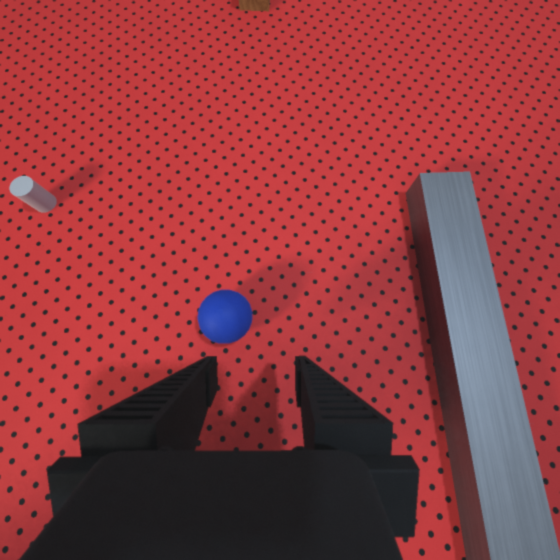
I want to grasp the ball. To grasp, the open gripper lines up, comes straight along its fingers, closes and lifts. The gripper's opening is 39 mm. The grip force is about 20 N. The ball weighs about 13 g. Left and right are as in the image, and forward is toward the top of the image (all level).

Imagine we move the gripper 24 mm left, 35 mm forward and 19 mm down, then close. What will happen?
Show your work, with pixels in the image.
Open fingertips: (187, 311) and (252, 311)
Their height above the table: 32 mm
Way in: clear.
The fingers overlap it by 5 mm from their tips.
They meet a corner or a slope.
That's too steep for friction to hold.
Answer: It slips out of the fingers as they lift.

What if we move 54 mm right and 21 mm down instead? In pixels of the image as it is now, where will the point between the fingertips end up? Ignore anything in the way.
(353, 371)
